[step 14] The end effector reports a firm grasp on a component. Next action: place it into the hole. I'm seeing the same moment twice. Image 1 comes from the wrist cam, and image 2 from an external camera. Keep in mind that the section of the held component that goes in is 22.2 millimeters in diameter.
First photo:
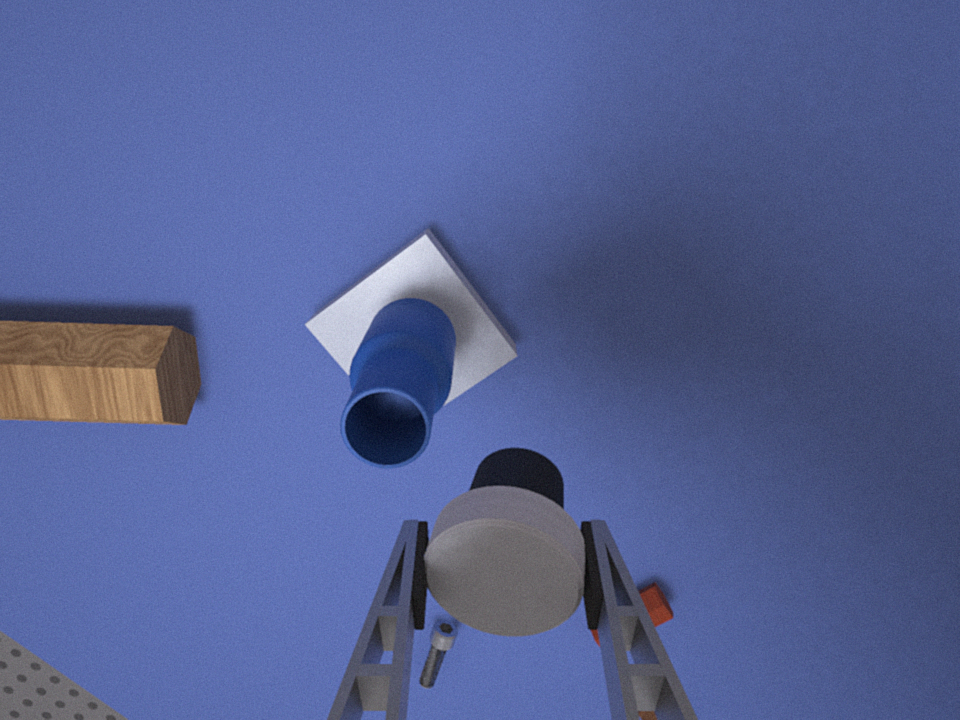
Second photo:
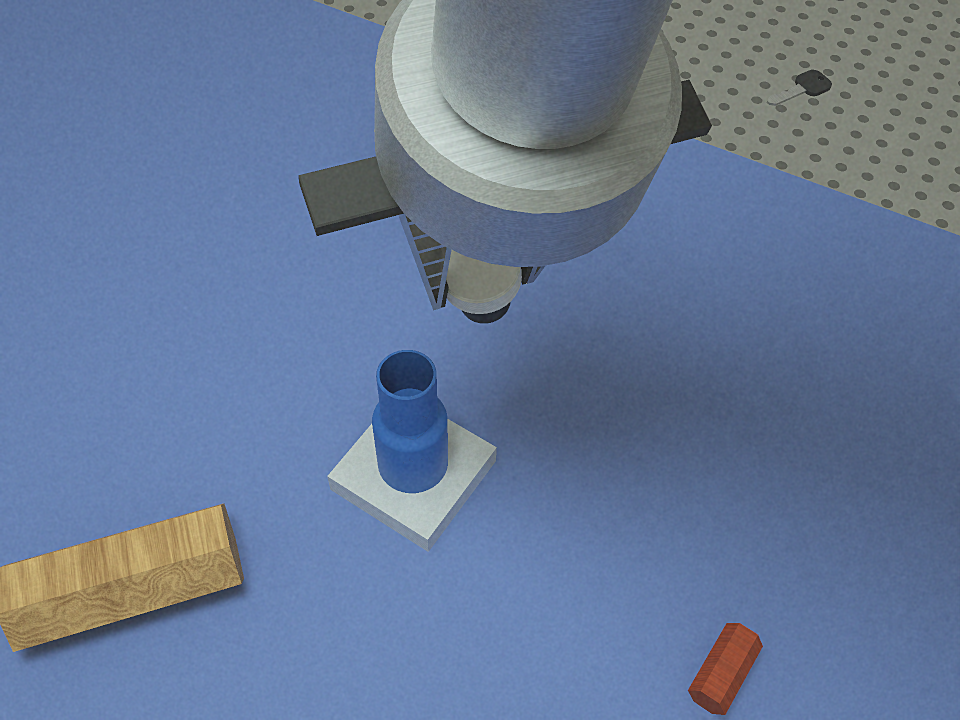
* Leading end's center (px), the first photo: (518, 483)
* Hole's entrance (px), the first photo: (385, 429)
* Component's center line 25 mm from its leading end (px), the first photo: (504, 565)
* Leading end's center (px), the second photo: (485, 300)
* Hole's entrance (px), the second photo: (406, 373)
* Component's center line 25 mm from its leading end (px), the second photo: (479, 270)
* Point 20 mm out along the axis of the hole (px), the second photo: (404, 346)
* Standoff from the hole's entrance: 32.2 mm
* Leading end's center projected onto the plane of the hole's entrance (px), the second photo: (483, 346)
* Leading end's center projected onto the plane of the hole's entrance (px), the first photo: (512, 422)
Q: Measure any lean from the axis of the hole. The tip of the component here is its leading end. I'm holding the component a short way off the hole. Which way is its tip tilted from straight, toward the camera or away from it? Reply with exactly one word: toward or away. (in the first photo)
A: toward
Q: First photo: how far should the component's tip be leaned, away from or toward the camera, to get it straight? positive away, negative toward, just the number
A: +10°
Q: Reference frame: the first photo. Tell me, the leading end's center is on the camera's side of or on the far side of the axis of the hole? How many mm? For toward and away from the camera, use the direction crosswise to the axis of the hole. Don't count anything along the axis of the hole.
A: Camera's side, 5.8 mm
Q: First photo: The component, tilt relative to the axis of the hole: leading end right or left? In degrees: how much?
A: Right, 9°
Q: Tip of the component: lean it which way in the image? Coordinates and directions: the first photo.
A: Left
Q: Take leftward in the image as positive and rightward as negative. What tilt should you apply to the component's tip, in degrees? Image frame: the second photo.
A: 6°
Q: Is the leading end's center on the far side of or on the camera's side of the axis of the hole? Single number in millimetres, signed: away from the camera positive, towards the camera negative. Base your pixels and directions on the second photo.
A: 13.2
